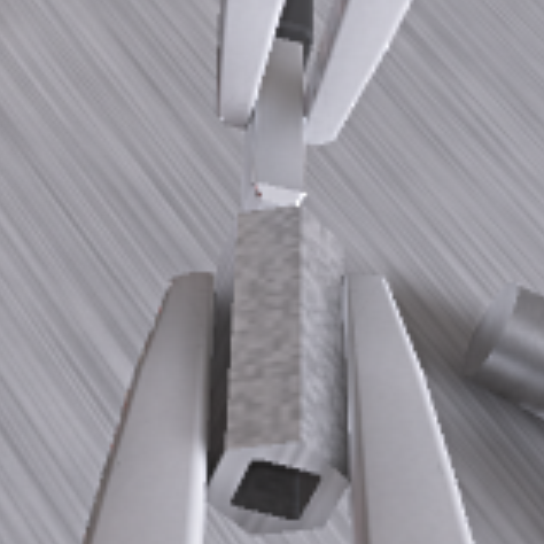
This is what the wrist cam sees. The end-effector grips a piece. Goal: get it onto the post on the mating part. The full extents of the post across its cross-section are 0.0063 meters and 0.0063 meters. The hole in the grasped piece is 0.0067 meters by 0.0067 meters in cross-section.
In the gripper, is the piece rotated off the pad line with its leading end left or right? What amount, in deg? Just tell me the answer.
Right, 1°
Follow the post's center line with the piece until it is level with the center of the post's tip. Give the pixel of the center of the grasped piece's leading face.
(280, 194)
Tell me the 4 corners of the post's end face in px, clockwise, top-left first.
(256, 193), (300, 203), (288, 238), (244, 229)
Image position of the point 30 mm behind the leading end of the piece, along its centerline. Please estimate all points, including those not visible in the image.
(276, 452)
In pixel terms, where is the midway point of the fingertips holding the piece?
(278, 292)
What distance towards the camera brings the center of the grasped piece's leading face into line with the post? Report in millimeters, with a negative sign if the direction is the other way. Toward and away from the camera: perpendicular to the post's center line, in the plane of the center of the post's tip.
-3.0
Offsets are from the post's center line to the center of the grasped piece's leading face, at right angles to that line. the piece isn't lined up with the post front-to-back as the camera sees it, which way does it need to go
back, away from the camera
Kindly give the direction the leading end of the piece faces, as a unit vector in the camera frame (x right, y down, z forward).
[0.02, -0.68, 0.73]
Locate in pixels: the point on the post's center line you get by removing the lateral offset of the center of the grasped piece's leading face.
(271, 272)
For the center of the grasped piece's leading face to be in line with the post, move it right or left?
Left
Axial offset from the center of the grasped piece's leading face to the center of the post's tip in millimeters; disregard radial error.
10.4 mm
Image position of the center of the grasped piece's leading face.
(279, 249)
